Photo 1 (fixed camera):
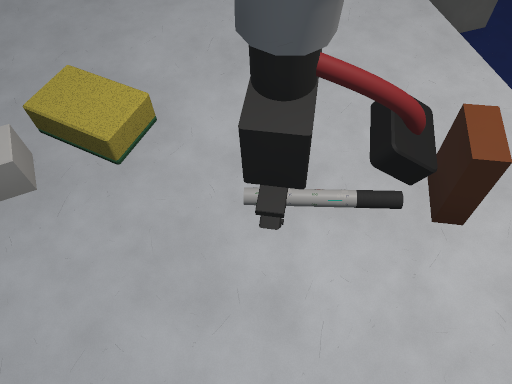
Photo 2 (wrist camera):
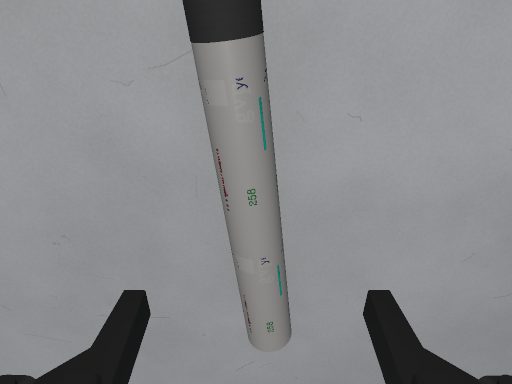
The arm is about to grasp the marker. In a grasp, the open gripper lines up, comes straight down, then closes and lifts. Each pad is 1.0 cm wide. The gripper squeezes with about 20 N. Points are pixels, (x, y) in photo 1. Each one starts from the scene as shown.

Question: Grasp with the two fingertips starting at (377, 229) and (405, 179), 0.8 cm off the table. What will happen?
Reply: The body of the gripper hits the tall plastic block on the way in.

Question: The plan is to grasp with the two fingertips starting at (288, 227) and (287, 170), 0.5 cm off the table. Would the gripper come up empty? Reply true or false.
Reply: false

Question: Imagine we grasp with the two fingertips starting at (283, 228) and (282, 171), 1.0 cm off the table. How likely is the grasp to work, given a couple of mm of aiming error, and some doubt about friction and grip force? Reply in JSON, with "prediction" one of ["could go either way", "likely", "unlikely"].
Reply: {"prediction": "could go either way"}
